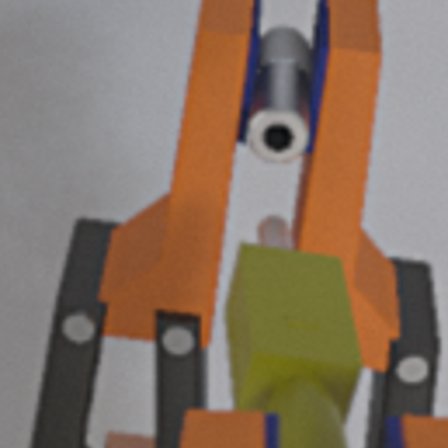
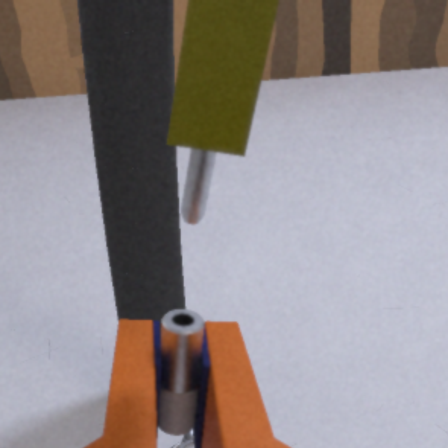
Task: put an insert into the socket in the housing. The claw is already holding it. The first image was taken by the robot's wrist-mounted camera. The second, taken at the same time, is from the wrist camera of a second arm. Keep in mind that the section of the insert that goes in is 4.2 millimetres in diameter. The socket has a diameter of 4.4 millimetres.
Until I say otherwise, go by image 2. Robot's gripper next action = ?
Swing the insert's back end 6 degrees left, pivoting on its tip. Move the insert 1.0 mm away from the camera. Then push it straight in.
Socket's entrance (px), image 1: (278, 137)
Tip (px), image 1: (272, 224)
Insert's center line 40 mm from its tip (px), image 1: (301, 412)
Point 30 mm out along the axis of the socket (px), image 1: (271, 253)
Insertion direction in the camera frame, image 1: [0.03, -0.65, 0.76]
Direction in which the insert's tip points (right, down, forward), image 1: [-0.07, -0.64, 0.76]
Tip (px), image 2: (191, 220)
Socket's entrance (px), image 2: (183, 319)
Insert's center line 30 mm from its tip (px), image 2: (225, 32)
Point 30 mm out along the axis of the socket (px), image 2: (194, 170)
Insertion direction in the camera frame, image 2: [-0.02, 0.78, 0.63]
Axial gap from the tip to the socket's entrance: 21.4 mm
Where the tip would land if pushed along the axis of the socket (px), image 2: (183, 322)
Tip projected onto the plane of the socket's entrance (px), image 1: (277, 144)
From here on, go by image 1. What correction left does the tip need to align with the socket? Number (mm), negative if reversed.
-0.1
